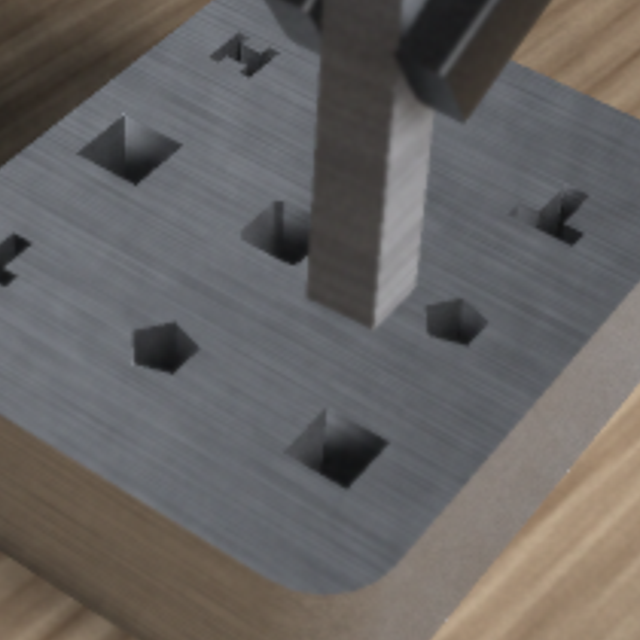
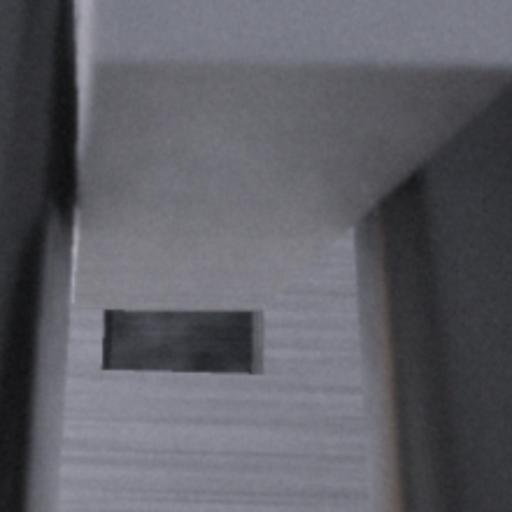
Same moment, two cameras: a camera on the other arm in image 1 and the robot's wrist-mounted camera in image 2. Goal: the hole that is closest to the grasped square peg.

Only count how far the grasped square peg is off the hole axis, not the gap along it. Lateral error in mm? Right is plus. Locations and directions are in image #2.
-1.0 mm

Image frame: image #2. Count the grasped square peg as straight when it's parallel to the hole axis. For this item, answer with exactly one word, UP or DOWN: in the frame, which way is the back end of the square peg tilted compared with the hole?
DOWN

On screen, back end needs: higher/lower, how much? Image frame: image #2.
Higher, 3°

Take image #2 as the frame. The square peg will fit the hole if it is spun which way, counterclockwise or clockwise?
clockwise

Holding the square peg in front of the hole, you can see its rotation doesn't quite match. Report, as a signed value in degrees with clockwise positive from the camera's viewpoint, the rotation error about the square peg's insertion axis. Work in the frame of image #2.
-2 degrees

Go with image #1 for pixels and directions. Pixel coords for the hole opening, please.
(336, 447)

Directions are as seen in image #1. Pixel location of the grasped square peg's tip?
(360, 292)

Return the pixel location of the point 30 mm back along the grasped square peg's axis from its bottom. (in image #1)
(381, 44)

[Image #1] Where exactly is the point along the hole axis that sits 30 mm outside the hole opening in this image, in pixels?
(356, 249)

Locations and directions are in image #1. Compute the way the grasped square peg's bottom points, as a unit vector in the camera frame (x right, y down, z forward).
[-0.03, 0.75, 0.67]

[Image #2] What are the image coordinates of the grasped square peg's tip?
(166, 216)

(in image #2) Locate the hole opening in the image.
(185, 290)

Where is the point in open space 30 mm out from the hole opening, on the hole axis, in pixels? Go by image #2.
(192, 196)

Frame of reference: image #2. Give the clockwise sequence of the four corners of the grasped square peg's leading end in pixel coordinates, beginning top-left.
(75, 123), (258, 125), (259, 310), (72, 309)

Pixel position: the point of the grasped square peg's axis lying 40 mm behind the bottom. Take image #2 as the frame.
(229, 53)

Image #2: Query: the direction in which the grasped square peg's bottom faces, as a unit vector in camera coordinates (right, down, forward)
[-0.06, 0.26, 0.96]

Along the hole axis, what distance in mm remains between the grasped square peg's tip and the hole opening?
24.7 mm

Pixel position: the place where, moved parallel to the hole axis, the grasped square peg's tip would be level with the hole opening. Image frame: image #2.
(165, 289)

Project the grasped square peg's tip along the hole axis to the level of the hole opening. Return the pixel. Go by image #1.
(344, 451)
